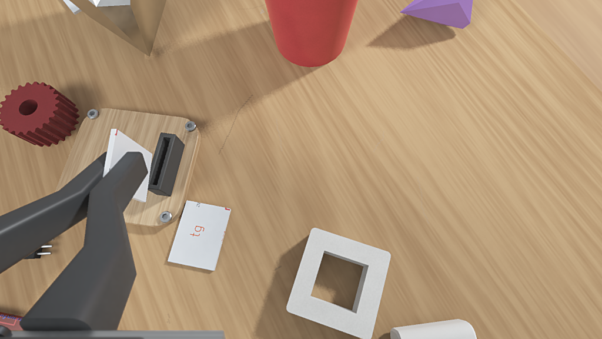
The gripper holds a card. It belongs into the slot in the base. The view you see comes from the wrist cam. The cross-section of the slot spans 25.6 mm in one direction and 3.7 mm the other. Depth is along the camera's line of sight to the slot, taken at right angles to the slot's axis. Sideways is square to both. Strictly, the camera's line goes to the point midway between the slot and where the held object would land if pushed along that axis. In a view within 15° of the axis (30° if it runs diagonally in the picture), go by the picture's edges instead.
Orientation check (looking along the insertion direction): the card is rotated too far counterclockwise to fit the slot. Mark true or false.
True

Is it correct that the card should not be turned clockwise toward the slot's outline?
No

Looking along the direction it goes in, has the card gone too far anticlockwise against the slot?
Yes

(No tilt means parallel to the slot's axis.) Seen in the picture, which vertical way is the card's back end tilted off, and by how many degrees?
Down, 2°

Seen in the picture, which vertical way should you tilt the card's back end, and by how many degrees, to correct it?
Up, 2°

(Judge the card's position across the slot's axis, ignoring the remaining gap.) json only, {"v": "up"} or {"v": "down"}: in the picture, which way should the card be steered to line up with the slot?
{"v": "up"}

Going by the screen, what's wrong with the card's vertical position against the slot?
It's low

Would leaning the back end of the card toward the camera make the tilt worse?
Yes

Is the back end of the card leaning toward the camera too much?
Yes
